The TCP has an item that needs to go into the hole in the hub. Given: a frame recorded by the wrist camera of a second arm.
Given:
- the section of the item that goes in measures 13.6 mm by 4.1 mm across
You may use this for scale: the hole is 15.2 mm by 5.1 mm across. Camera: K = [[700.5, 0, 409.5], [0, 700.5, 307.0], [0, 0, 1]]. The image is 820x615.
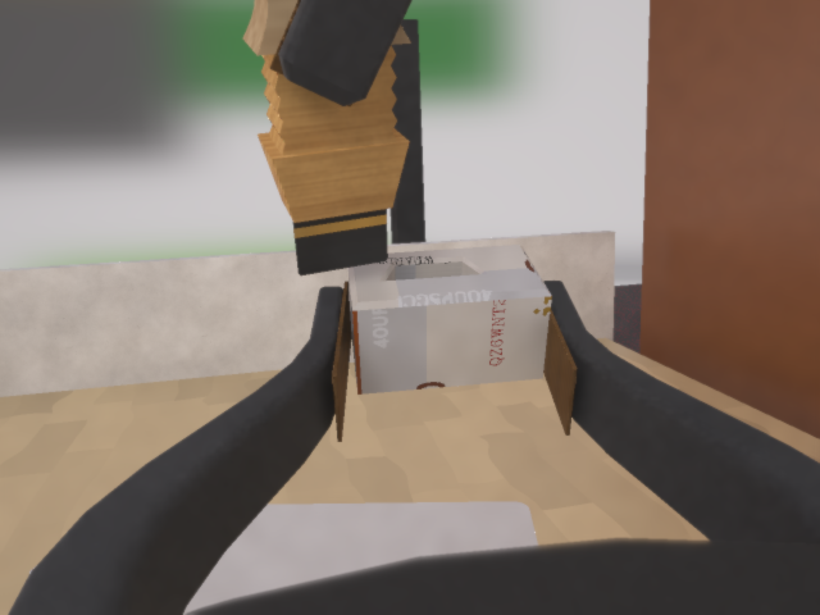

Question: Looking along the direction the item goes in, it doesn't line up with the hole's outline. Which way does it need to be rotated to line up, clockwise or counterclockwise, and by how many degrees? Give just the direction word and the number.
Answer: clockwise 13
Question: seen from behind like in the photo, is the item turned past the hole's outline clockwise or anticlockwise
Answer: anticlockwise
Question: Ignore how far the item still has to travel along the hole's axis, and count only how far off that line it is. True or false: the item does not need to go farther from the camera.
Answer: False
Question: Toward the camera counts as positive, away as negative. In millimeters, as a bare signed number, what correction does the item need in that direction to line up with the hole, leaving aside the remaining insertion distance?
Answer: -3.3
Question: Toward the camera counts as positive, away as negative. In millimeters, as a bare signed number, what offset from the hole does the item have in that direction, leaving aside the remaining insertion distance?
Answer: 3.3
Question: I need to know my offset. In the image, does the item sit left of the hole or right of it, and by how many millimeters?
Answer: Left of it, 13.8 mm
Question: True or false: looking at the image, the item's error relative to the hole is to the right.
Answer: False
